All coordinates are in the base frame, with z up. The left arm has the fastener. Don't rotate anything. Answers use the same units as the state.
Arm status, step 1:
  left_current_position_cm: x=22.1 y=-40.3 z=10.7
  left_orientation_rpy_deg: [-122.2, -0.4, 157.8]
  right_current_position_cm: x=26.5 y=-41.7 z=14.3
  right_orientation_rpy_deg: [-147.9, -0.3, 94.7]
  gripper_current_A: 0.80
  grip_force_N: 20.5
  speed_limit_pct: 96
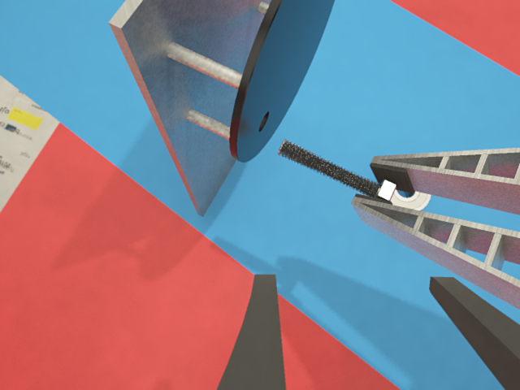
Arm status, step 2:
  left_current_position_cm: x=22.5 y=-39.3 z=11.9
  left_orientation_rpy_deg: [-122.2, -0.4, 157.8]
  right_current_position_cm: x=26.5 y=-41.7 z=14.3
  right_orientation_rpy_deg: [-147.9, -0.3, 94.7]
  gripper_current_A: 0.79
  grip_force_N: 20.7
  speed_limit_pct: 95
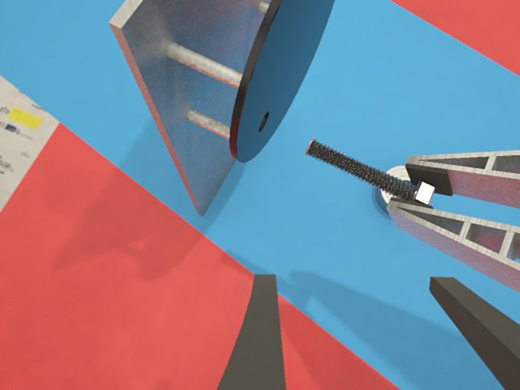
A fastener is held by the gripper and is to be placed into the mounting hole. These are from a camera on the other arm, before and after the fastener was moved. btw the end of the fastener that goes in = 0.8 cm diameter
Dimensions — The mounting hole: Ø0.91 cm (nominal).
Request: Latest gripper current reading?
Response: 0.79 A
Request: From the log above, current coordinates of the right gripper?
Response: x=26.5 y=-41.7 z=14.3
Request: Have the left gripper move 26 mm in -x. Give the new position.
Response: x=19.9 y=-39.3 z=11.9
